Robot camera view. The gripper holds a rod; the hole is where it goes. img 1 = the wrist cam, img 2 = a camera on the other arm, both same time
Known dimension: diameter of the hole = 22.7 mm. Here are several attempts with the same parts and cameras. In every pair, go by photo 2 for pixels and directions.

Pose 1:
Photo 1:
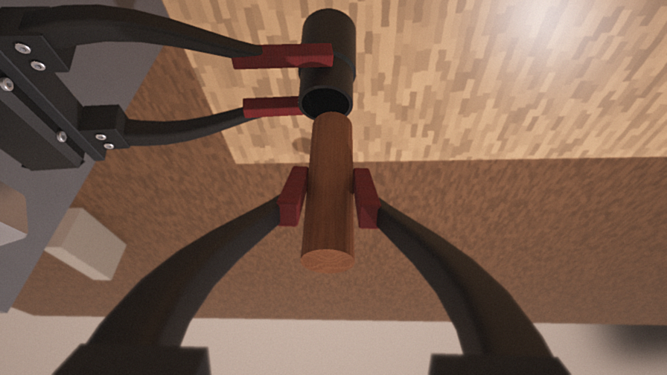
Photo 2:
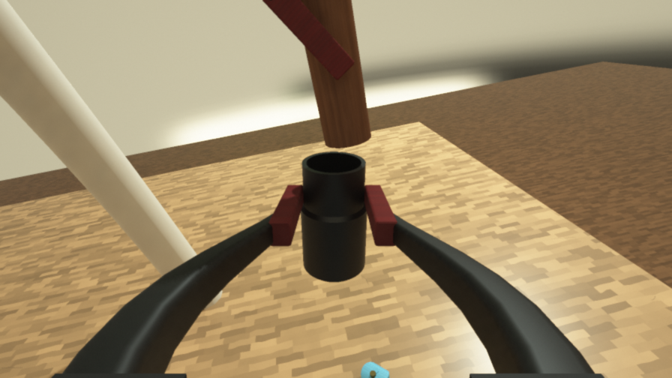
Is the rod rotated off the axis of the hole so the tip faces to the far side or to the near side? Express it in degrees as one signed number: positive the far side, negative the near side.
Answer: 1

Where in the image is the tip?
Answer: (348, 139)

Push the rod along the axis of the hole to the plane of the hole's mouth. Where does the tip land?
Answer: (347, 158)

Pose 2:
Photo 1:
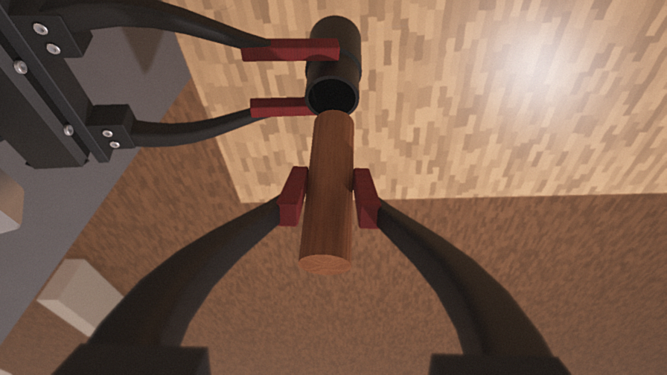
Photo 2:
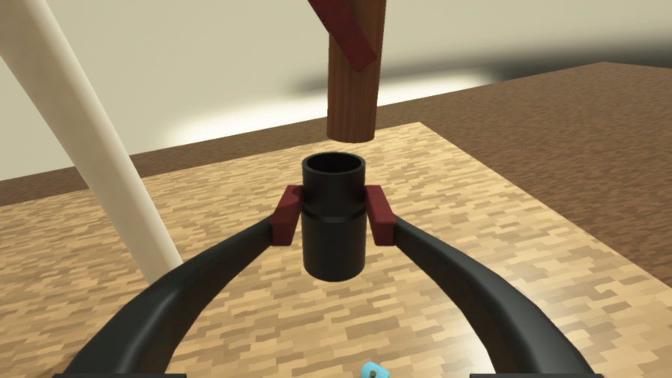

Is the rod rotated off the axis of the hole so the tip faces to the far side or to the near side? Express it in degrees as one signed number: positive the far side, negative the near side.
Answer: 1

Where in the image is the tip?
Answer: (350, 135)

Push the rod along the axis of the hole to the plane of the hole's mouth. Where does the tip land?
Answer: (350, 160)

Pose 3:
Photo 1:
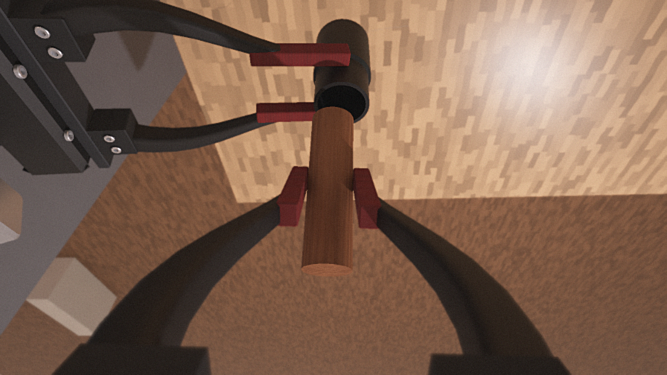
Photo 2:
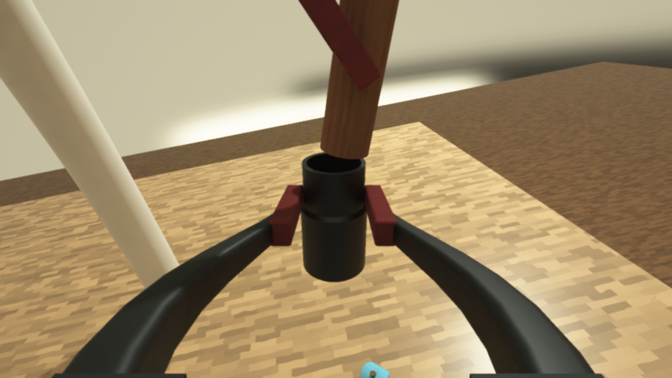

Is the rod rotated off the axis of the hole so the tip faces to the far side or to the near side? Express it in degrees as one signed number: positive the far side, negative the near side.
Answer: 0

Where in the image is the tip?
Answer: (344, 150)

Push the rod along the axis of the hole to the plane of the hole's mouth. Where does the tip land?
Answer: (344, 165)

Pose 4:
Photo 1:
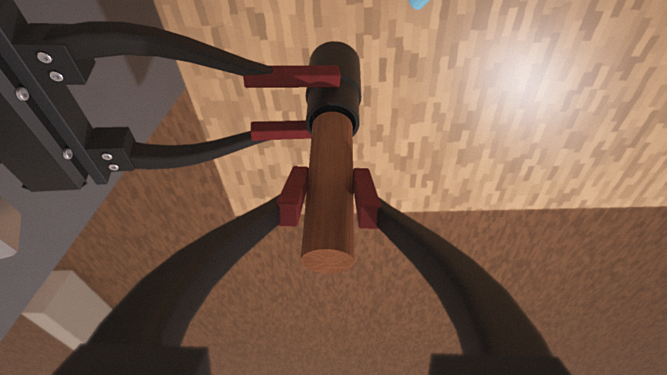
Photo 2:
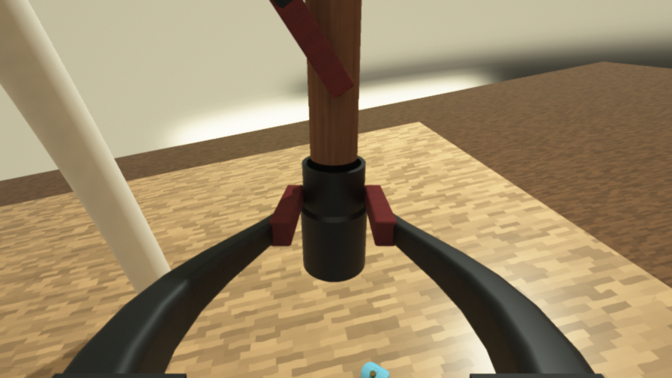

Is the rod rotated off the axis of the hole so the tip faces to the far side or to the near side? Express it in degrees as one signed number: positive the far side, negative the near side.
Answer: 0

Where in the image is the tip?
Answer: (333, 156)

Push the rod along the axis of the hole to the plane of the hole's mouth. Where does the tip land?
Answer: (333, 162)
